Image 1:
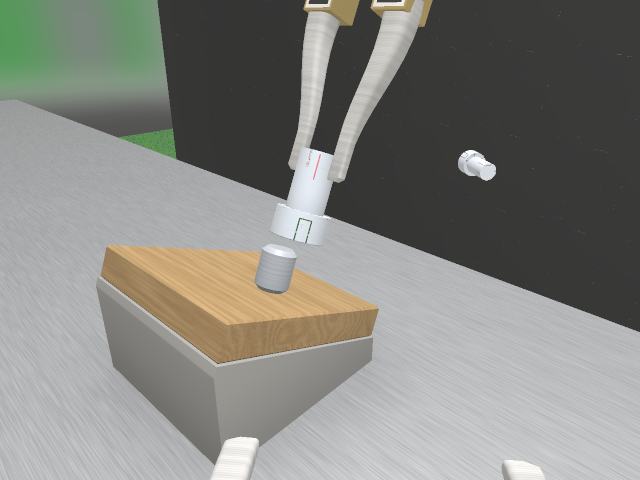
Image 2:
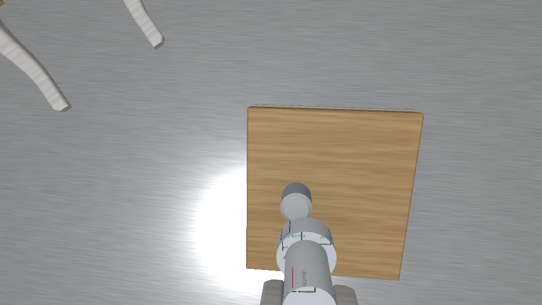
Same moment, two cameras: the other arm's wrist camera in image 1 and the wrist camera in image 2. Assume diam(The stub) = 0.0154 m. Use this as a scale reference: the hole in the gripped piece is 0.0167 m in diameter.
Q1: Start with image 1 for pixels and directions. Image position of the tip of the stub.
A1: (280, 247)
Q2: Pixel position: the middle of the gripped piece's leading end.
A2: (296, 238)
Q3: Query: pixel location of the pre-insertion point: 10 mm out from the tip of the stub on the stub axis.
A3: (286, 225)
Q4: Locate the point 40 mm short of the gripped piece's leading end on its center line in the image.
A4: (320, 153)
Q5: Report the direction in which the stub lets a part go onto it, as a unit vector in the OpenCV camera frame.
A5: [-0.26, 0.96, 0.14]
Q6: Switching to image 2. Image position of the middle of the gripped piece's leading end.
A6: (305, 241)
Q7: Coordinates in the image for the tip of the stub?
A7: (296, 209)
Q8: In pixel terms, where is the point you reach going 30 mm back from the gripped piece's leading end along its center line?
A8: (308, 286)
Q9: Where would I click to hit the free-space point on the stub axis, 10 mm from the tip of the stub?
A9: (296, 219)
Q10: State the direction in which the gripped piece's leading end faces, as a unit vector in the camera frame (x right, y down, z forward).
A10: [0.08, -0.27, 0.96]
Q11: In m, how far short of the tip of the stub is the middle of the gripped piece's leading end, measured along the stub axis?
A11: 0.0038 m
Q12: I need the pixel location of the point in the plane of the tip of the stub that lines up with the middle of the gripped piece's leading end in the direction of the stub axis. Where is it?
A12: (304, 237)
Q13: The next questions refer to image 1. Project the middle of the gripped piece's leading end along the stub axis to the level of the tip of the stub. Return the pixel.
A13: (294, 246)
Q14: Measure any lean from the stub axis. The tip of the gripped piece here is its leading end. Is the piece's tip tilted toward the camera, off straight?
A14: Yes.
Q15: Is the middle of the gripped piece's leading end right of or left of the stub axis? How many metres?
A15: right, 0.0058 m
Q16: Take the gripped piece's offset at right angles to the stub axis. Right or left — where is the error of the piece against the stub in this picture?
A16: Right
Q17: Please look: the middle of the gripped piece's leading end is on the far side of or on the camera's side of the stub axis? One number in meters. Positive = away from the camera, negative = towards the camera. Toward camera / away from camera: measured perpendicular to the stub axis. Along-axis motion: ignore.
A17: 0.0136
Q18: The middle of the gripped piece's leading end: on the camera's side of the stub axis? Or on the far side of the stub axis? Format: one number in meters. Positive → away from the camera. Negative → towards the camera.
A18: 0.0136
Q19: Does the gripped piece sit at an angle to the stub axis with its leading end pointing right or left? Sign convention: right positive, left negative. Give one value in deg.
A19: -1
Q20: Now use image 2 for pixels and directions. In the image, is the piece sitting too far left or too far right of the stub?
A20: Right
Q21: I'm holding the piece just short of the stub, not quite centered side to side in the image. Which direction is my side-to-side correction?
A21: Leftward.
